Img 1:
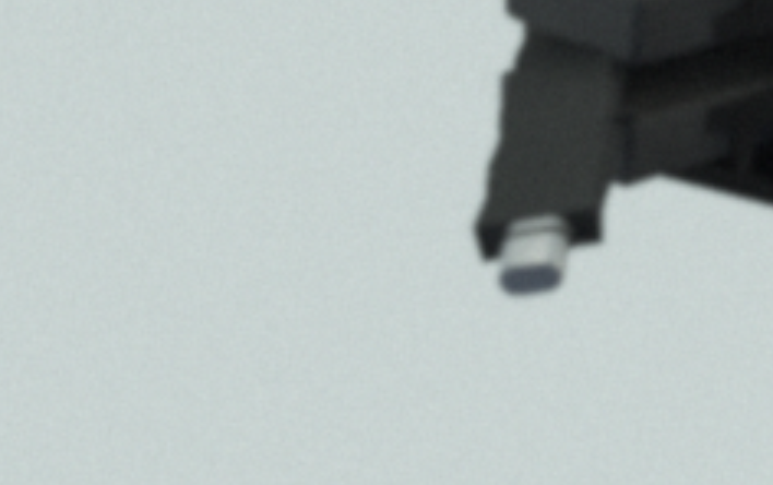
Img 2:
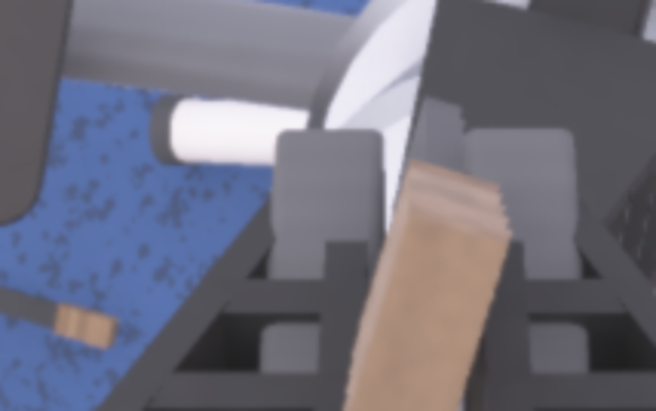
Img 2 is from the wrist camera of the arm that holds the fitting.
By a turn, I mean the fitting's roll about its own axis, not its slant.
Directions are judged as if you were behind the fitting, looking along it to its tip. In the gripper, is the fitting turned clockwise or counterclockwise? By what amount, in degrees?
Clockwise, 17°
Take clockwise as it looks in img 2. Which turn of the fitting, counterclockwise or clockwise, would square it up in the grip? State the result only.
Counterclockwise
